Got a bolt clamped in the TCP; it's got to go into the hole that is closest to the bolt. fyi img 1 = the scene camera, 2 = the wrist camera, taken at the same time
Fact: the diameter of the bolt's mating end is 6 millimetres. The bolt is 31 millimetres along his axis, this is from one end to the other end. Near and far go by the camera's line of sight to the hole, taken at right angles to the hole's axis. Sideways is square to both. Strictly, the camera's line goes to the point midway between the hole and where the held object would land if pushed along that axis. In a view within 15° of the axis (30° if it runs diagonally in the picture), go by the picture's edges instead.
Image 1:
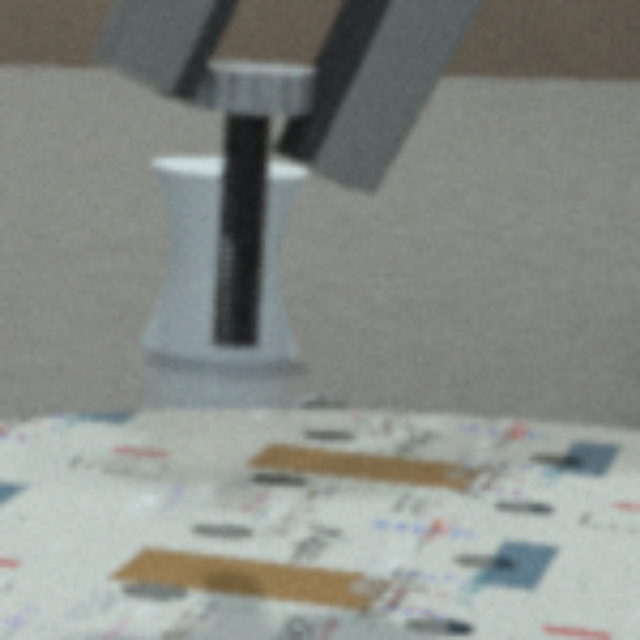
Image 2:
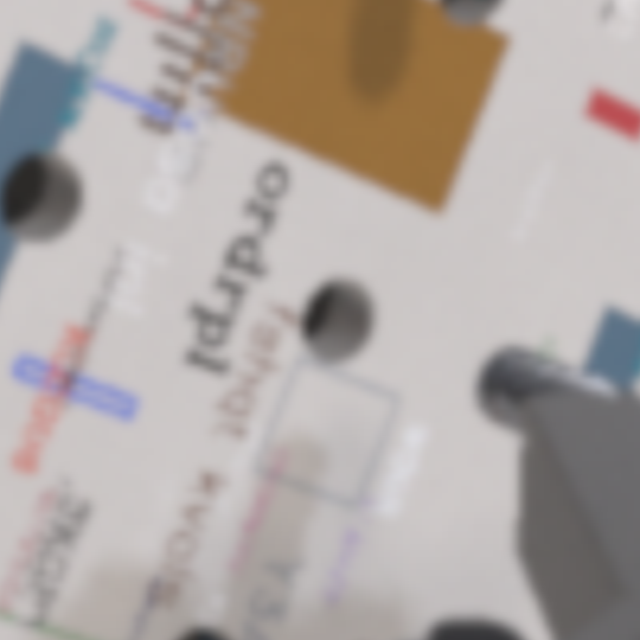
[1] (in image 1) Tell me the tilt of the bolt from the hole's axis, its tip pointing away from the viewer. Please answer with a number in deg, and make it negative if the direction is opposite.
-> 0
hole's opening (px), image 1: (222, 531)
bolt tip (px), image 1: (235, 346)
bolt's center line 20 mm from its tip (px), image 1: (245, 169)
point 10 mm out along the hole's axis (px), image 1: (227, 444)
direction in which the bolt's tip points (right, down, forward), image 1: [-0.06, 0.99, 0.09]
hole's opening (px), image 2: (338, 321)
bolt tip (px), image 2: (505, 383)
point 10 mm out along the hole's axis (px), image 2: (411, 352)
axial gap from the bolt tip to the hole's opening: 21.2 mm
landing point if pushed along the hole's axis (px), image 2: (338, 313)
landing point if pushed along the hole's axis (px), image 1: (223, 532)
